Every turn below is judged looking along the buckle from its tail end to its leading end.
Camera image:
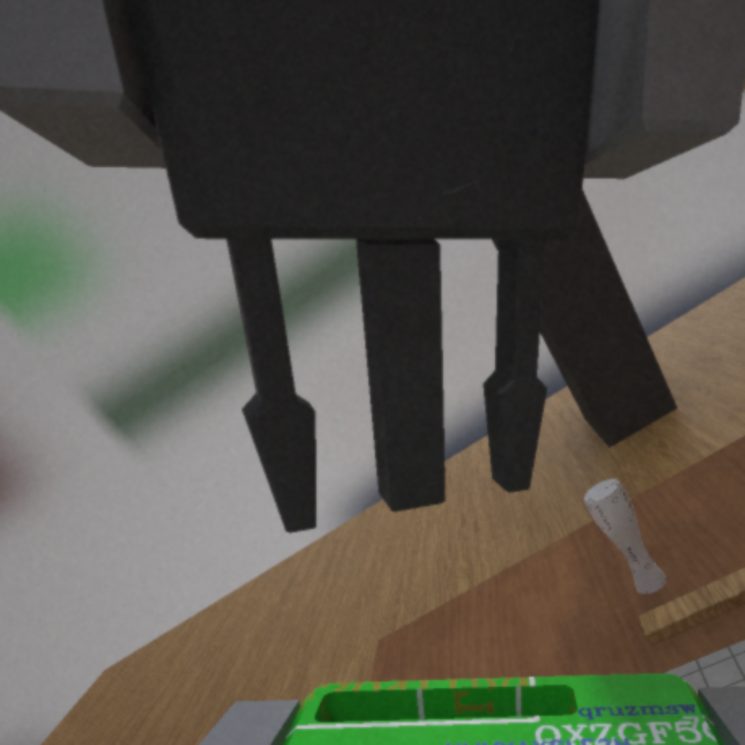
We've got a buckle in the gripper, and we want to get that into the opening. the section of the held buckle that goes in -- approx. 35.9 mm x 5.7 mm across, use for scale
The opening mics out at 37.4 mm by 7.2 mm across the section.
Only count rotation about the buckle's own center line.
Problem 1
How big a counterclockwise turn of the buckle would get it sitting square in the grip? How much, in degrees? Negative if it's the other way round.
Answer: -10

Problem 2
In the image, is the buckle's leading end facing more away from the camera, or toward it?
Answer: Away

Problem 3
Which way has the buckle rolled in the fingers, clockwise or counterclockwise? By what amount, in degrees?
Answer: Counterclockwise, 10°
